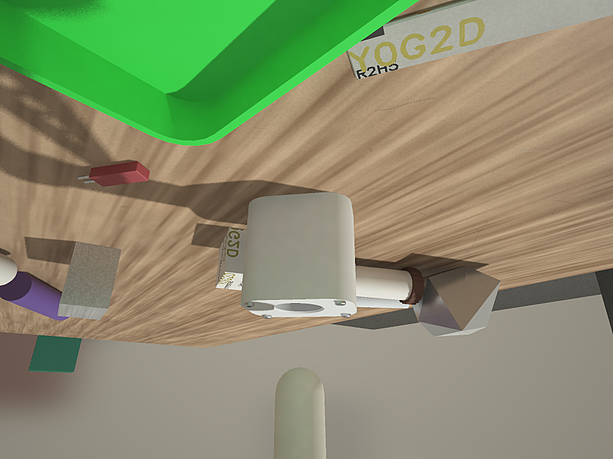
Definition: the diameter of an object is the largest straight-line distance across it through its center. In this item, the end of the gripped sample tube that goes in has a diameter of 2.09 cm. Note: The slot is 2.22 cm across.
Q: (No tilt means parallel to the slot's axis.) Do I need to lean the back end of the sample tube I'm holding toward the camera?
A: No.

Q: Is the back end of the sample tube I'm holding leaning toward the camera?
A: Yes.

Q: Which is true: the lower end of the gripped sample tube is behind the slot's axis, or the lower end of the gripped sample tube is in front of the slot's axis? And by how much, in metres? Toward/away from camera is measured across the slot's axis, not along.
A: Hard to tell from this view: probably between 0.0040 m in front and 0.0060 m behind. A closer look or another angle would help.

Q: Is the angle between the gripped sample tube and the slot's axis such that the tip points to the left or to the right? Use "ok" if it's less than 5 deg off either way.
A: ok

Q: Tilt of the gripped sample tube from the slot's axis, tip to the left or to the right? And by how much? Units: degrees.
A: Left, 1 deg

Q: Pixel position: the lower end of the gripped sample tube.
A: (299, 367)

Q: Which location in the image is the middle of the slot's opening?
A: (298, 308)

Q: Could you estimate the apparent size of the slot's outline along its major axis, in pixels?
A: 48 px

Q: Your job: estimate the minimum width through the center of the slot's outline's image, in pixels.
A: 10 px

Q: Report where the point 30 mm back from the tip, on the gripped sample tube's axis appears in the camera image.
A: (299, 446)

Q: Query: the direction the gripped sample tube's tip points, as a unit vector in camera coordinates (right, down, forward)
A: [-0.01, -0.89, 0.46]

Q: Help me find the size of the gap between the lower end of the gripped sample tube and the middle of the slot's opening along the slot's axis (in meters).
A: 0.0252 m

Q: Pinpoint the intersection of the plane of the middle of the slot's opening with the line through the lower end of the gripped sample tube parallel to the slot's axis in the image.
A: (301, 310)
